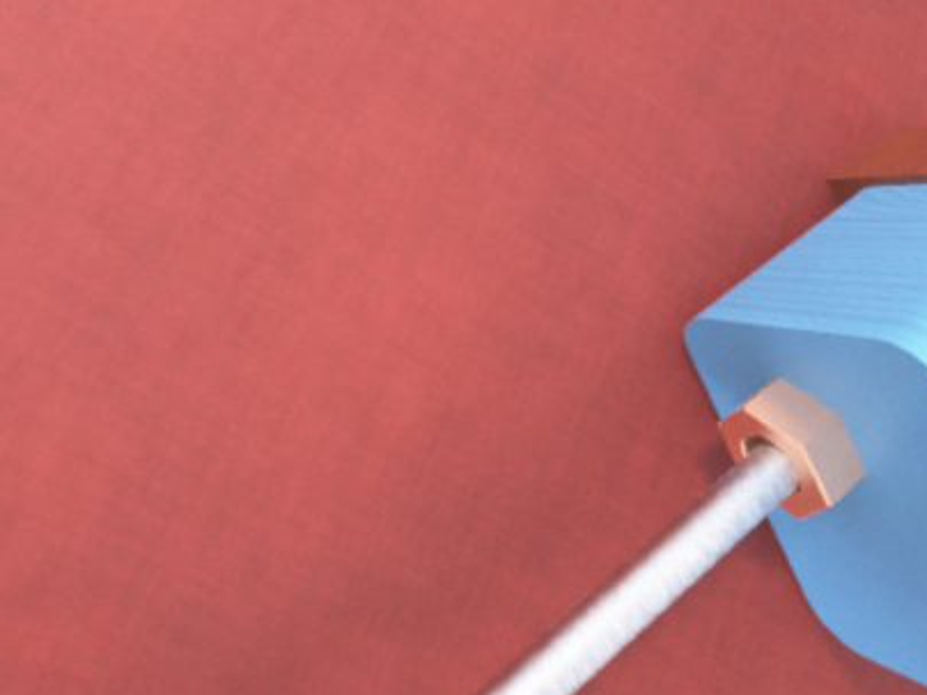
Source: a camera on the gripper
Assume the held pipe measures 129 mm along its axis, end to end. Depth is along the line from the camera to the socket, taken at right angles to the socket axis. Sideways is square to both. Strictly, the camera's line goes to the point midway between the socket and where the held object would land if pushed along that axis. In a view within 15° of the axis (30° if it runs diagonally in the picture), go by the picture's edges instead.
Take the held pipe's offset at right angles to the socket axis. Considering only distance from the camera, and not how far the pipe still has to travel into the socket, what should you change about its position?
Move it farther from the camera
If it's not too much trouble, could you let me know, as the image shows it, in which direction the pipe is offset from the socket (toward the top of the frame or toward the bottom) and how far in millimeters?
Toward the bottom of the frame, 0.7 mm
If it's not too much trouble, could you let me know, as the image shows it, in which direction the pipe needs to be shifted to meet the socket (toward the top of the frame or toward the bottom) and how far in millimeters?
Toward the top of the frame, 0.7 mm
